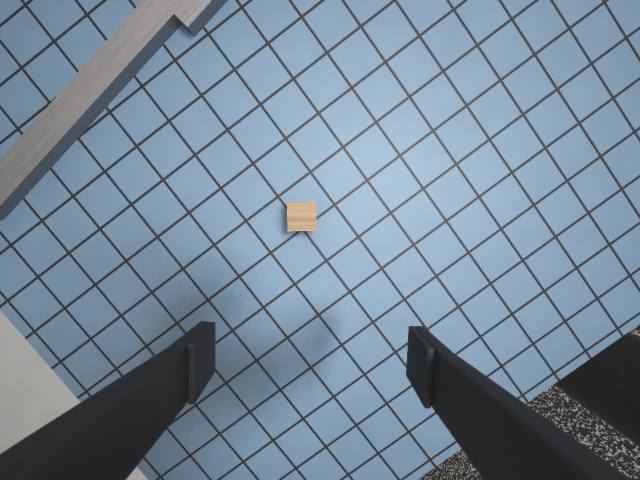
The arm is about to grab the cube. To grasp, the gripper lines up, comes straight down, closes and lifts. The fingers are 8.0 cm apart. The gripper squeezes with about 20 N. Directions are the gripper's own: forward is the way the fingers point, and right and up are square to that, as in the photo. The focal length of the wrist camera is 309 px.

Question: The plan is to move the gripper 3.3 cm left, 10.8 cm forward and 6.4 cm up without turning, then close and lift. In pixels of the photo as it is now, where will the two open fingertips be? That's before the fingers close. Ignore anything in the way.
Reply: (217, 200) and (325, 203)

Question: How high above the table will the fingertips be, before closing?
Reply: 0.5 cm

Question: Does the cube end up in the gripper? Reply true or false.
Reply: true

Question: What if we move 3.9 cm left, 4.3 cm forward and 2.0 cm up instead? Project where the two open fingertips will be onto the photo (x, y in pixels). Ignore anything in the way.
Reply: (168, 276) and (314, 279)

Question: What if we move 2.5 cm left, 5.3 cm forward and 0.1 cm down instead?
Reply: (200, 308) and (337, 311)

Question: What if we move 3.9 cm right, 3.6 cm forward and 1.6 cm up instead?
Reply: (310, 289) and (460, 293)

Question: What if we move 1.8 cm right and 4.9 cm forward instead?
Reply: (274, 310) and (413, 313)

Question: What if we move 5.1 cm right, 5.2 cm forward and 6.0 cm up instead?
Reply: (334, 207) and (474, 211)

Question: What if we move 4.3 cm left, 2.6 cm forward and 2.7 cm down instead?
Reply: (147, 375) and (305, 377)

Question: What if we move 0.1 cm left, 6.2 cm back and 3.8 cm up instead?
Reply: (112, 298) and (495, 306)
